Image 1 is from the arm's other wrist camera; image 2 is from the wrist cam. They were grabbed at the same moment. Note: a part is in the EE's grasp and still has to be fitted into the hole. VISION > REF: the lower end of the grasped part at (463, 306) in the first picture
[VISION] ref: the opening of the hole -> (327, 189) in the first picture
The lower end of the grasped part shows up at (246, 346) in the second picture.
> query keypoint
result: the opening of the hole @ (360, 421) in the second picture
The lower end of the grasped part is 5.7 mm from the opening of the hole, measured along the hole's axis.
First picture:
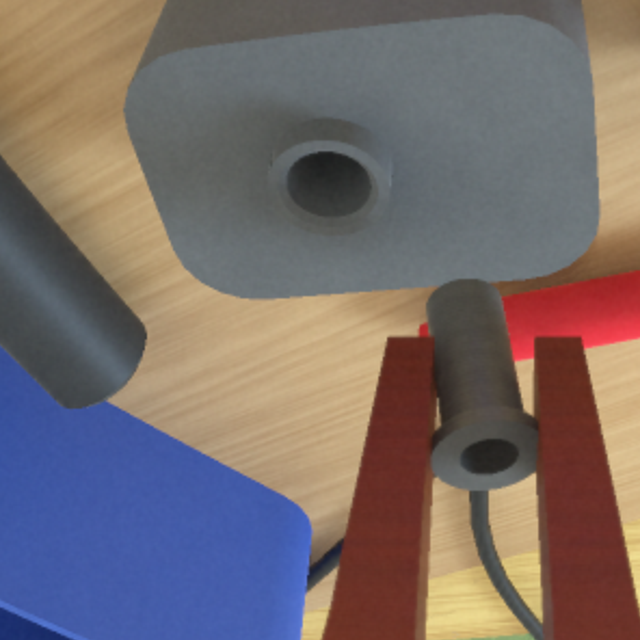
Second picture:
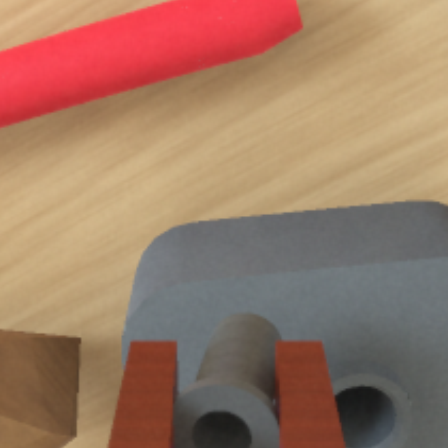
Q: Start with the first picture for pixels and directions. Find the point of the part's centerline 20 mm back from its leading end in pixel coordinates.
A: (484, 430)
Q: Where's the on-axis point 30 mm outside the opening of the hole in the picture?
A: (299, 376)
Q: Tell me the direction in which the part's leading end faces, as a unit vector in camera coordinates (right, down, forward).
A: [-0.13, -0.71, 0.69]
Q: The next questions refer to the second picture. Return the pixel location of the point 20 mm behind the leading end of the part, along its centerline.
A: (226, 420)
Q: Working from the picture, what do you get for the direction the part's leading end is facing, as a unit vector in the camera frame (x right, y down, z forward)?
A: [0.13, -0.39, 0.91]
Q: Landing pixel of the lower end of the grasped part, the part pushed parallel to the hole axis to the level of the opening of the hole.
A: (245, 328)
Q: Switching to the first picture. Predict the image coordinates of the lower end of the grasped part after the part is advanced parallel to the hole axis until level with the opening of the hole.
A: (464, 275)
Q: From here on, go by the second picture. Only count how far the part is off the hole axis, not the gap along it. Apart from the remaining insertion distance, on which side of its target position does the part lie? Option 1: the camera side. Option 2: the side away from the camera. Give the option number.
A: 1
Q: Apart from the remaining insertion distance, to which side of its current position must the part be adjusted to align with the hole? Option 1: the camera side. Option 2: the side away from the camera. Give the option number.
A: 2
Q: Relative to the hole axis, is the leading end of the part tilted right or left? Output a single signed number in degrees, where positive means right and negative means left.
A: 7
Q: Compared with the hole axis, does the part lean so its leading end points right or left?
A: Right
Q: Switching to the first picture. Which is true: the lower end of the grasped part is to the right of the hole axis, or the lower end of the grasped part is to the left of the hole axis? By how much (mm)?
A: Right, 18.1 mm
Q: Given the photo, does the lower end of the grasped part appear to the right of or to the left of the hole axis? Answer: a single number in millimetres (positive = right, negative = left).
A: 18.1
